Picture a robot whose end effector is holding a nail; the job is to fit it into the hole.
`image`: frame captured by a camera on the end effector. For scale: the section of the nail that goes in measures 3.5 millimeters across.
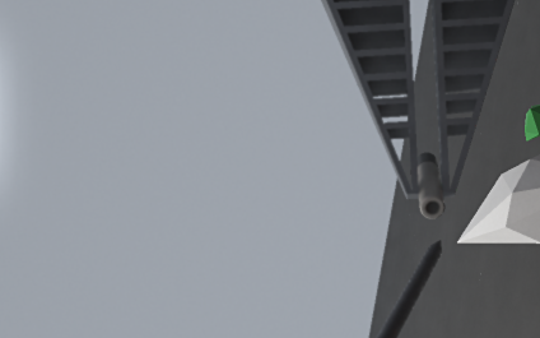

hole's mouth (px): [432, 207]
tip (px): [440, 240]
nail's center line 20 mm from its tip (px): [416, 283]
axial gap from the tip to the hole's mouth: 13.6 mm
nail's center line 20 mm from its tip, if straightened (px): [446, 282]
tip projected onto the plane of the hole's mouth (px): [436, 217]

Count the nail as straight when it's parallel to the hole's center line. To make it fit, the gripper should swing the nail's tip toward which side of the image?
Left

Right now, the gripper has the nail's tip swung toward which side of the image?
Right

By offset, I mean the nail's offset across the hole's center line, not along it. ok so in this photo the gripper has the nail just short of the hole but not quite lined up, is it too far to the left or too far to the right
too far to the right

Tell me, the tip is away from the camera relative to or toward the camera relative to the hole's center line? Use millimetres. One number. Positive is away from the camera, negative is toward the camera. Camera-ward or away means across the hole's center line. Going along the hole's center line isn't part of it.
2.8

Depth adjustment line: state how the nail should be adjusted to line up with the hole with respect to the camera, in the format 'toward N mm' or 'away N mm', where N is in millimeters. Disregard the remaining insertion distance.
toward 2.8 mm
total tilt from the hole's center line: 18.3°
